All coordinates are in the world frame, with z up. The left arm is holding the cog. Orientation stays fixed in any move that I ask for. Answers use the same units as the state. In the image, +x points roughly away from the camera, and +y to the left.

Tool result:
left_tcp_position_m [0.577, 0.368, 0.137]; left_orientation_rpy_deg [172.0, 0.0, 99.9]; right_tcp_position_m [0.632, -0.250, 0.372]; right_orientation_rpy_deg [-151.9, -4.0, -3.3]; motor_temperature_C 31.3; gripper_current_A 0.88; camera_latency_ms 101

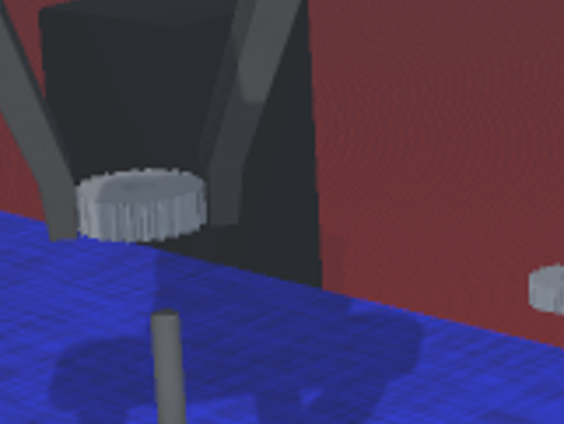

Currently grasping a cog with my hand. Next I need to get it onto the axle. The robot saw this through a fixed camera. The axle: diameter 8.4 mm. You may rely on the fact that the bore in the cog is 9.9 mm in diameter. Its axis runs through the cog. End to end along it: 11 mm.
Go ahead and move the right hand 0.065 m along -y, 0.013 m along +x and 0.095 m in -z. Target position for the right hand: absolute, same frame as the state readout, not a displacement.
[0.645, -0.315, 0.277]
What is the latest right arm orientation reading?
[-151.9, -4.0, -3.3]
